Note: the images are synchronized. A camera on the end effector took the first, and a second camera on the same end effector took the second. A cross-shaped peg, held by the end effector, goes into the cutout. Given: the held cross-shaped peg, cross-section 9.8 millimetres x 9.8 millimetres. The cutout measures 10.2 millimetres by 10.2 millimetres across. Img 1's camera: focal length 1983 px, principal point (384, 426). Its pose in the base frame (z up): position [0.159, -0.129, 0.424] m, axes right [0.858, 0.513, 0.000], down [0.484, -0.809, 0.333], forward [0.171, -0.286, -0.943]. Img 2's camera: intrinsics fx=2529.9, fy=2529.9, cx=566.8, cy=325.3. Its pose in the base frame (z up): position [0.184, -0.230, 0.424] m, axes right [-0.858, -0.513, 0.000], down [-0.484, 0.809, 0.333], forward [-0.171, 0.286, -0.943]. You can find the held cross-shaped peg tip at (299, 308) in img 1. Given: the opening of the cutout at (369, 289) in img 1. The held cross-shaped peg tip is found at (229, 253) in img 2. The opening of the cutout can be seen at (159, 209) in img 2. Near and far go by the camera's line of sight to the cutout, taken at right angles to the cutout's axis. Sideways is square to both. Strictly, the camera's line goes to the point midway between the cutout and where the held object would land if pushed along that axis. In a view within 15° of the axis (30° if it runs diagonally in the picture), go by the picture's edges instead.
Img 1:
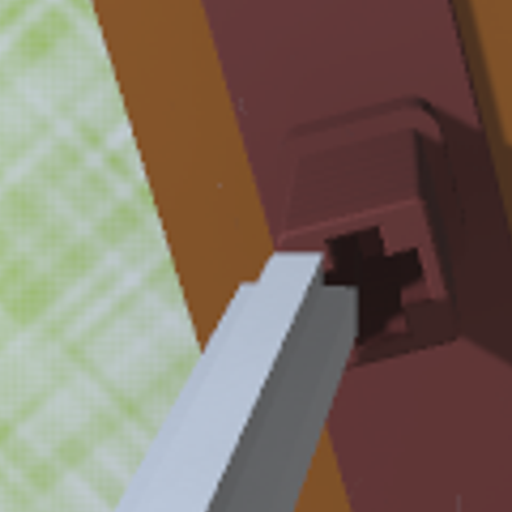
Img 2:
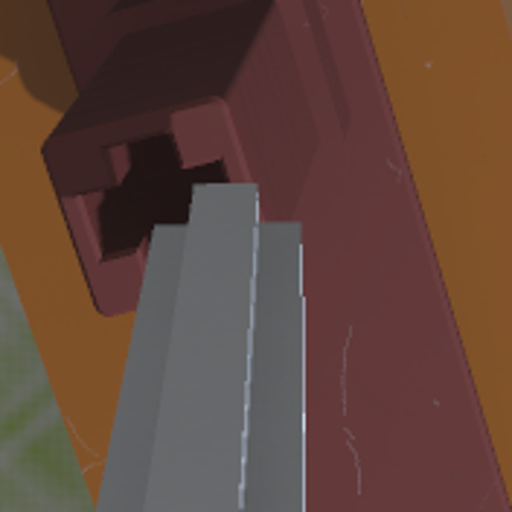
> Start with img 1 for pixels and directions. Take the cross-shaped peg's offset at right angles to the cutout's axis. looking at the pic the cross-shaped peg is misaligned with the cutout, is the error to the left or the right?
to the left
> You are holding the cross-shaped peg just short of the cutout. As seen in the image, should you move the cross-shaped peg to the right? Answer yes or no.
Yes
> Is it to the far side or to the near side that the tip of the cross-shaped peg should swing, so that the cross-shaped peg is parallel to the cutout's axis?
Far side
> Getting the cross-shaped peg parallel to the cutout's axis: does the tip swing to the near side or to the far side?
Far side
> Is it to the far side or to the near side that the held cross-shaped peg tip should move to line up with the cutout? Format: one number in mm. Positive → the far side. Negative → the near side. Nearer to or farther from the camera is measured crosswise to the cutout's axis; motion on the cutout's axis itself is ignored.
0.0
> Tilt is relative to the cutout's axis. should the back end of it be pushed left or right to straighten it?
right
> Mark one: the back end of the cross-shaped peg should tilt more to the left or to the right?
right
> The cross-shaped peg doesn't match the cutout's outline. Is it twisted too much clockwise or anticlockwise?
clockwise
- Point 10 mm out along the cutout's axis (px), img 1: (368, 320)
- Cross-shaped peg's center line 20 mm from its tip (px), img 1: (261, 391)
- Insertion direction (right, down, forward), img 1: [0.00, -0.33, 0.94]
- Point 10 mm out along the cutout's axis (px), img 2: (136, 253)
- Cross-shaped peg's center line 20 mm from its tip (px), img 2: (221, 342)
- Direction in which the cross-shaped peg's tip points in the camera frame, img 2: [-0.10, -0.29, 0.95]
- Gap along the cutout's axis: 8.2 mm
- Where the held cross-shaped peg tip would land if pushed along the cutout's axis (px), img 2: (243, 217)
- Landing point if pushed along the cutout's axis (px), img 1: (302, 282)
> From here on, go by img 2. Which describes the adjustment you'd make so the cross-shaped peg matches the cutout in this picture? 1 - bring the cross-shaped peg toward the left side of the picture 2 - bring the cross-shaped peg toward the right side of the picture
1
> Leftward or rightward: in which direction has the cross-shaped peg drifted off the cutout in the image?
Rightward
